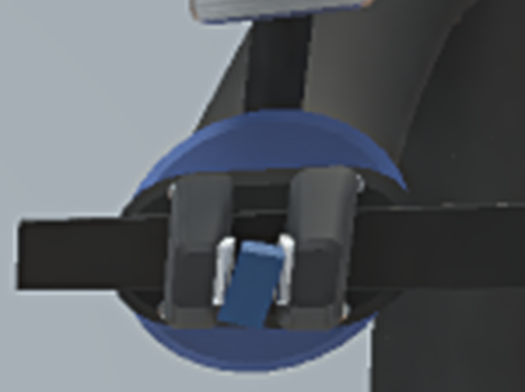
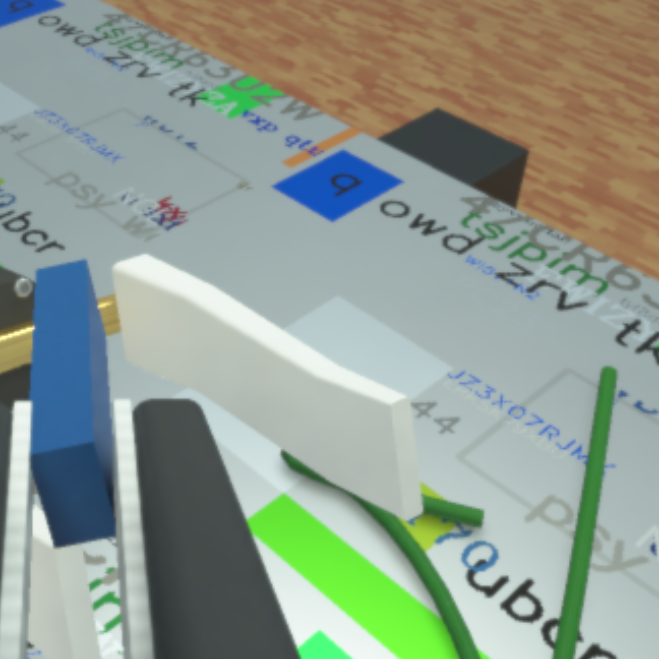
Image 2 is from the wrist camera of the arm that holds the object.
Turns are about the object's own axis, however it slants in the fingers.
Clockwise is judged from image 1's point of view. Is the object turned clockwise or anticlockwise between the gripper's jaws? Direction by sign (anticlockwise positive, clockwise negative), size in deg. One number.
-13
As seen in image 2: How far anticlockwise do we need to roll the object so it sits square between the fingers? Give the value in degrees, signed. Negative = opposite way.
-13
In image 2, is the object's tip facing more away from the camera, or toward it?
away
